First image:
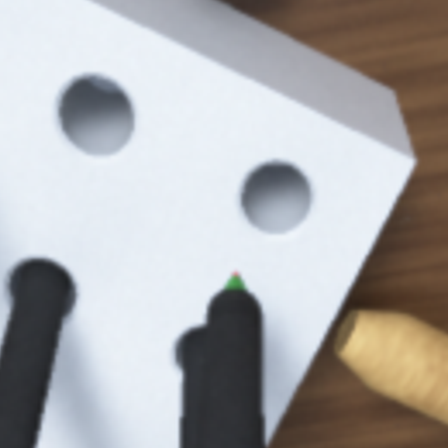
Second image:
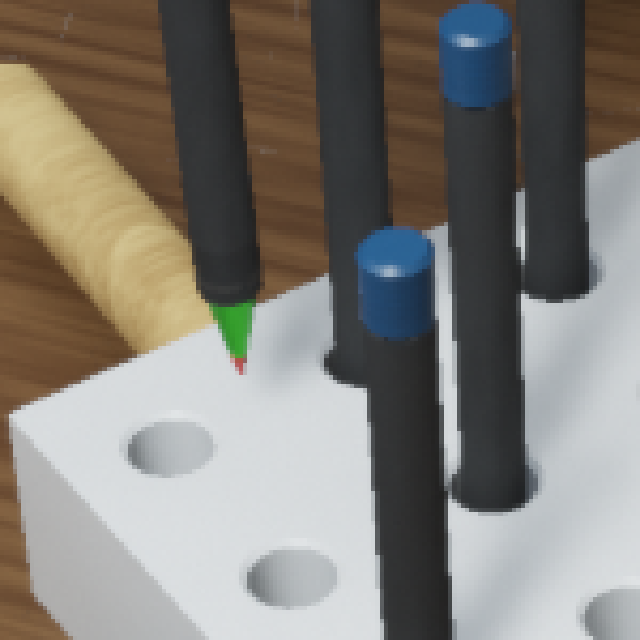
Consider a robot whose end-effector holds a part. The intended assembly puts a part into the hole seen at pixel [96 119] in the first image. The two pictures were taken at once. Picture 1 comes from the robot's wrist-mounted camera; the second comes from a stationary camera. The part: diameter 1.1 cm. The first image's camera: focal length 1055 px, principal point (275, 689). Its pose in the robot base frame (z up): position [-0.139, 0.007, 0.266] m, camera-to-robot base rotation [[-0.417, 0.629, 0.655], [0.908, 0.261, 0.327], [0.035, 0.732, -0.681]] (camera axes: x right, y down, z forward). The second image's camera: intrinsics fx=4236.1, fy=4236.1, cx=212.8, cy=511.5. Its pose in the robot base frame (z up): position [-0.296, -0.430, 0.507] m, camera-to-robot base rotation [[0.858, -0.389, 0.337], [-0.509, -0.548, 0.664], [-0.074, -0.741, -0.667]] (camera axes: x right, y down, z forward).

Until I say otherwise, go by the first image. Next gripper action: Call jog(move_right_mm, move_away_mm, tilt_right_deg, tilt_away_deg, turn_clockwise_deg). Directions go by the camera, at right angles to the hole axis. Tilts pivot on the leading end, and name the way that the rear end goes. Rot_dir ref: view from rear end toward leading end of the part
jog(-30.3, -21.3, 2, 4, 0)
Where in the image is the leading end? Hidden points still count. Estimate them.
(235, 273)
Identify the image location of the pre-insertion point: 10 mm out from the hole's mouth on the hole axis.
(92, 139)
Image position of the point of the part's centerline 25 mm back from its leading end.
(234, 325)
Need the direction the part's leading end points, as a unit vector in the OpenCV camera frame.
[-0.01, -0.68, 0.73]
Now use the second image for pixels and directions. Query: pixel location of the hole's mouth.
(291, 573)
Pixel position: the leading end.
(241, 373)
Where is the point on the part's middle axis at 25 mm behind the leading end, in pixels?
(227, 263)
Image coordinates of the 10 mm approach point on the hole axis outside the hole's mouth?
(287, 527)
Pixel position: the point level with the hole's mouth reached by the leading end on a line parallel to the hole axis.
(246, 428)
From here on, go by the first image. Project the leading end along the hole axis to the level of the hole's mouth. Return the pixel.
(235, 247)
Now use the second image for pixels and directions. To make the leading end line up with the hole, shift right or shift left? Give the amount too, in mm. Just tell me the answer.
5.4 mm right
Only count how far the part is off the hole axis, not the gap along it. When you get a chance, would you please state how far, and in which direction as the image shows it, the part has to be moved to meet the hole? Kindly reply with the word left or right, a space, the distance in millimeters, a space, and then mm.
right 5.4 mm
